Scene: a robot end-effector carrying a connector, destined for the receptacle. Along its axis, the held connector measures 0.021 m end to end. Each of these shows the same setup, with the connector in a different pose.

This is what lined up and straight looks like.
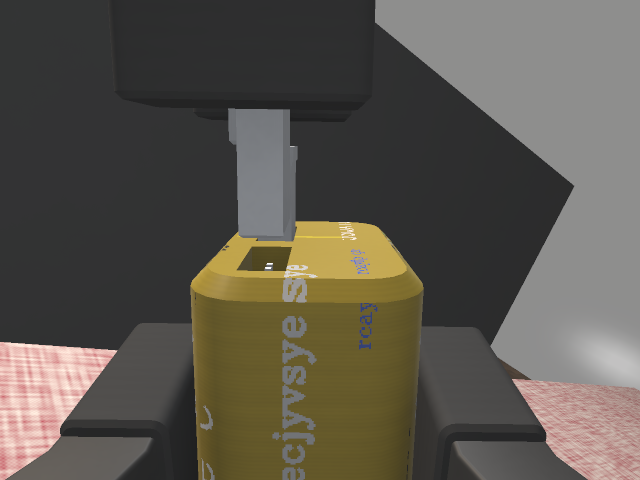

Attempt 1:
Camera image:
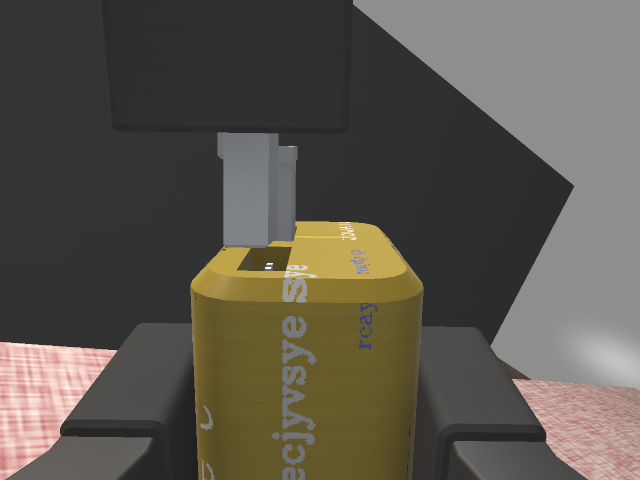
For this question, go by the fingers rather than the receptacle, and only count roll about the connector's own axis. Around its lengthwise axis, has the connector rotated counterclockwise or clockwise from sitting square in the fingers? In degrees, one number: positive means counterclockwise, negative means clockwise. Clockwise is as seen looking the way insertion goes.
0
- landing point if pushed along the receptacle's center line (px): (253, 257)
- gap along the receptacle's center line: 2 mm

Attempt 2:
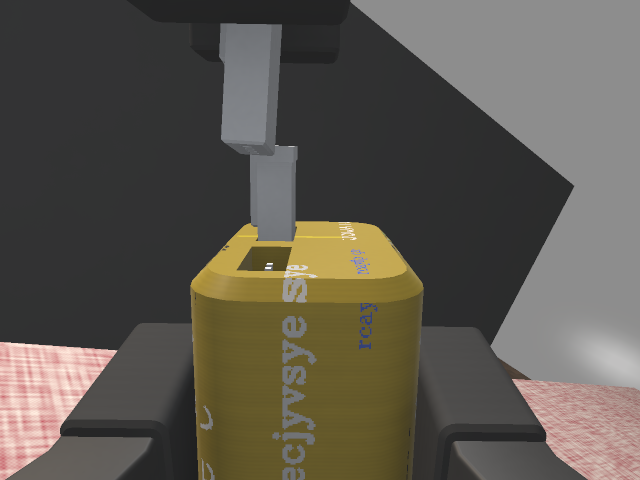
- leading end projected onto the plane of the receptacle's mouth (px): (251, 252)
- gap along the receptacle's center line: 12 mm

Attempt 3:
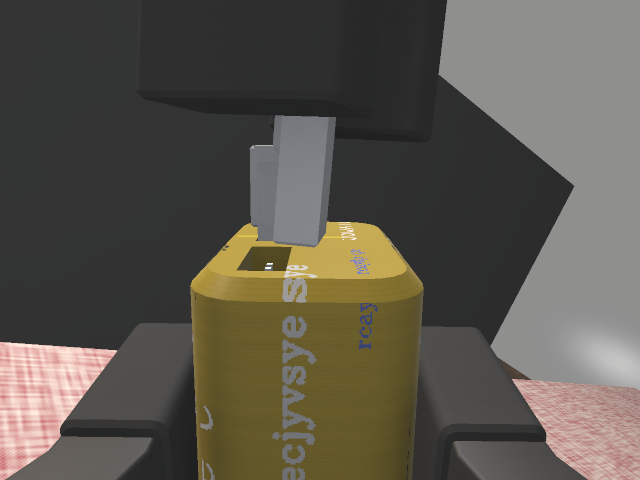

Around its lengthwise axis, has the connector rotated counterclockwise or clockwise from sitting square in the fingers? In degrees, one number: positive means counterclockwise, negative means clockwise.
21
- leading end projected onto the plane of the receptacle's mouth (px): (301, 259)
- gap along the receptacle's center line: 2 mm

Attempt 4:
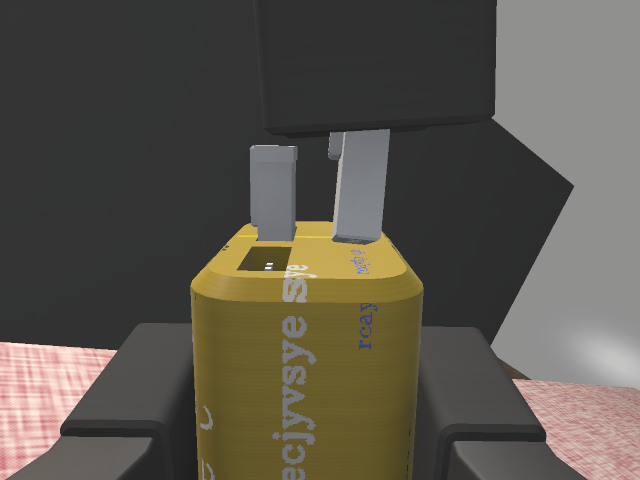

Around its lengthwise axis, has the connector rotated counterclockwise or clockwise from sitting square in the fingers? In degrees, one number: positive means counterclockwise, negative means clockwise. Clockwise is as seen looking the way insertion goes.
-1
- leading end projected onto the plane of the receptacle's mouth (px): (352, 259)
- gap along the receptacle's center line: 2 mm

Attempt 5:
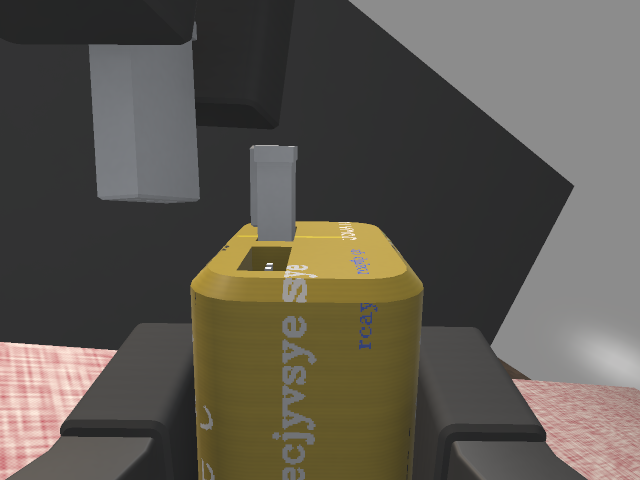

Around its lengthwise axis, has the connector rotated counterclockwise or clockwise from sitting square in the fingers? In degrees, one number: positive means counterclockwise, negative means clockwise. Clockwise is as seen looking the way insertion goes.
-2
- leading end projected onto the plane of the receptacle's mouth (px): (157, 261)
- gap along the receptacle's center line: 7 mm

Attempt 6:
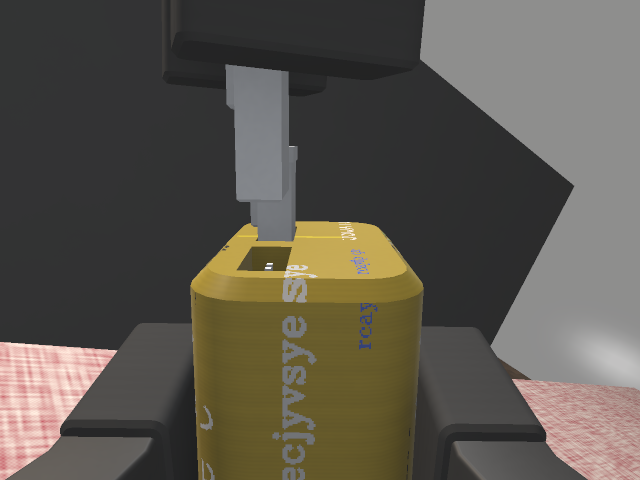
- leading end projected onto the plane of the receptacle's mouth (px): (265, 257)
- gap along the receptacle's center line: 7 mm

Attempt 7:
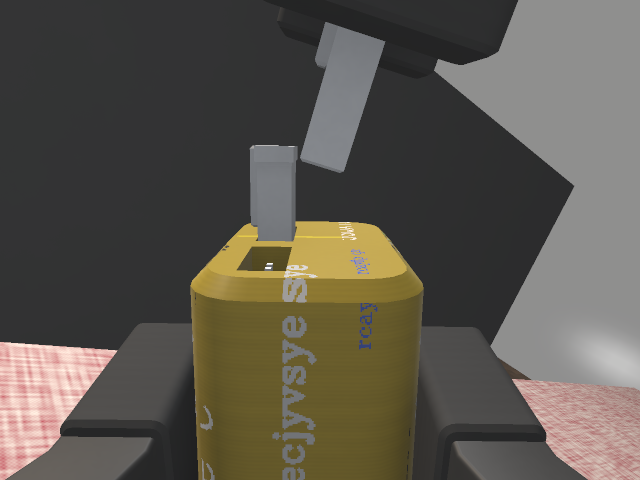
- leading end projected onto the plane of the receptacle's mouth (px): (320, 257)
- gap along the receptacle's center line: 11 mm
